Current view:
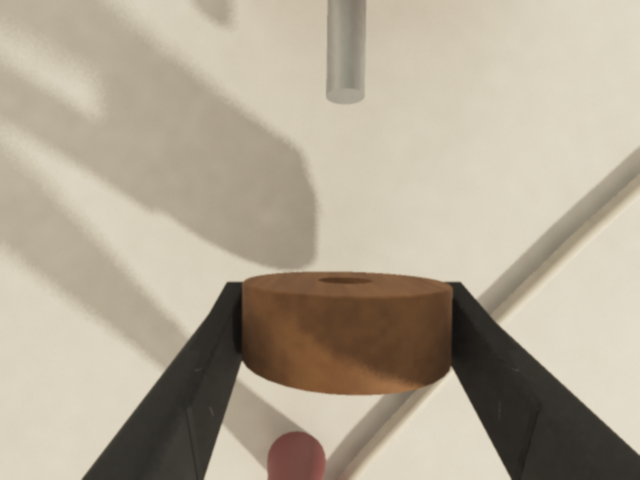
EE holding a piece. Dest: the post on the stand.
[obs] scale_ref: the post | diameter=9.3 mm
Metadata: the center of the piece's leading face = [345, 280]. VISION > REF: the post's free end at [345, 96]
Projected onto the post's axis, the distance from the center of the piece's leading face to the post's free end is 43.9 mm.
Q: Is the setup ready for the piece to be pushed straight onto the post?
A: Yes. It's lined up and straight, so push it straight on.
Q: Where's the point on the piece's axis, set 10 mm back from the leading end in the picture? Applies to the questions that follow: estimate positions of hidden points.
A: [344, 322]
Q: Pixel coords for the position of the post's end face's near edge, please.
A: [345, 88]
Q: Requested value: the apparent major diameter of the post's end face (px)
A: 39
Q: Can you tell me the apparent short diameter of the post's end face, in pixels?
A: 16
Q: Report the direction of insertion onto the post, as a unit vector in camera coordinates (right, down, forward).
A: [0.02, -1.00, 0.00]
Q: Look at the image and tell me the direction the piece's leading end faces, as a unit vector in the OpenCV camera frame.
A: [0.02, -1.00, 0.00]
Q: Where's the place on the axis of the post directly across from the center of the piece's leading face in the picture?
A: [342, 280]
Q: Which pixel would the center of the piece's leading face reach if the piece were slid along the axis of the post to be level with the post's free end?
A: [347, 96]
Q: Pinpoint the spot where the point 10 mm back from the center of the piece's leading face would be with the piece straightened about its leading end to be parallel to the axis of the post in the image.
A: [344, 322]
